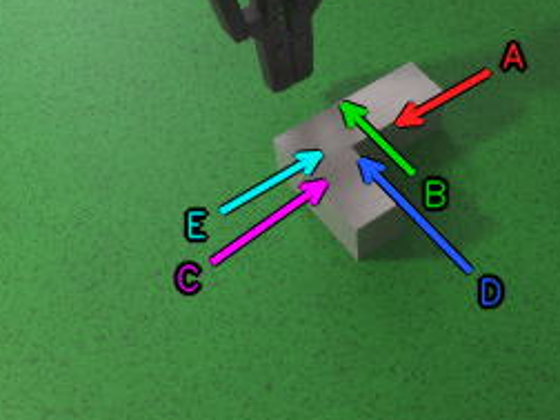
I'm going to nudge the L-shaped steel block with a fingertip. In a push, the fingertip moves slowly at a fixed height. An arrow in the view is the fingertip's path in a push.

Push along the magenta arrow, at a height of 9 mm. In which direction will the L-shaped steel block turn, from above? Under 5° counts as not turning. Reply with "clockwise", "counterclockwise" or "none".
none
